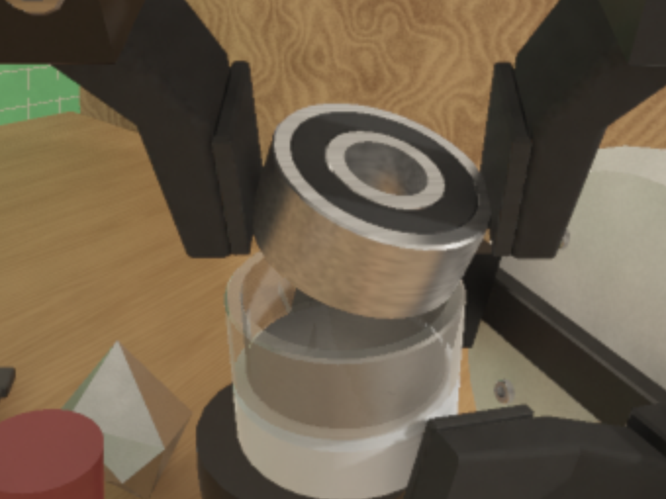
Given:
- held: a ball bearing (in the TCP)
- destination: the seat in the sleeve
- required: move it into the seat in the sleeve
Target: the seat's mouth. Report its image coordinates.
(345, 285)
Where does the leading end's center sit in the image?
(358, 235)
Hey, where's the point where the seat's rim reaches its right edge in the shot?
(448, 284)
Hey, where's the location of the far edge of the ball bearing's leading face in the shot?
(362, 175)
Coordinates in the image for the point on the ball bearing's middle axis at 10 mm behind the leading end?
(383, 173)
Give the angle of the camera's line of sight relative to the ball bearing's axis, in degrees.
52.7°
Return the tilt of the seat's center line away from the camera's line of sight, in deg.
57.3°
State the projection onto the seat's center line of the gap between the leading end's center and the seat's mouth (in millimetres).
8.7 mm
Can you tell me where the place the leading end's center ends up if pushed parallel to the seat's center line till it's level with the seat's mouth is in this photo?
(358, 294)
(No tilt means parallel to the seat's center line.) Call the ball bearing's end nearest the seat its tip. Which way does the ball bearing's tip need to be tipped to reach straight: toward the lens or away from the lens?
Toward the lens, by 10.8°.
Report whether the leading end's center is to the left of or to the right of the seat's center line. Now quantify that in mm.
Right, 1.8 mm
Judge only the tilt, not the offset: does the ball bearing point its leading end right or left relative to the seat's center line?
Left
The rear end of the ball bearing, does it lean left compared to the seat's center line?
No
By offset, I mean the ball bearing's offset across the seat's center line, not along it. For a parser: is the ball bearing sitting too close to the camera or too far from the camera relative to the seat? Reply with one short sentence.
It is too close to the camera.
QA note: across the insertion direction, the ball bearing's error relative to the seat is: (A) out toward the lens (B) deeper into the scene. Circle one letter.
A
